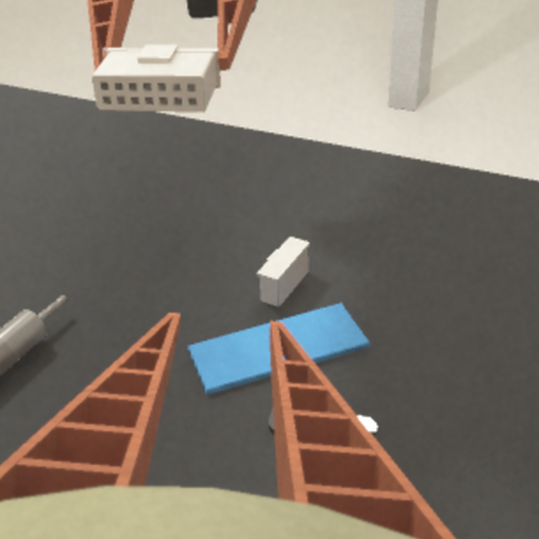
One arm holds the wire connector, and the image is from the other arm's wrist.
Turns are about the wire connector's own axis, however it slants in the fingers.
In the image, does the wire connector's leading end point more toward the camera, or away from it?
toward

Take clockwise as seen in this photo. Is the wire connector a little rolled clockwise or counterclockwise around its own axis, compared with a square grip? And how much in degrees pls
clockwise, 8 degrees

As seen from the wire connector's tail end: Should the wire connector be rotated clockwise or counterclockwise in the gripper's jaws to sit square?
clockwise
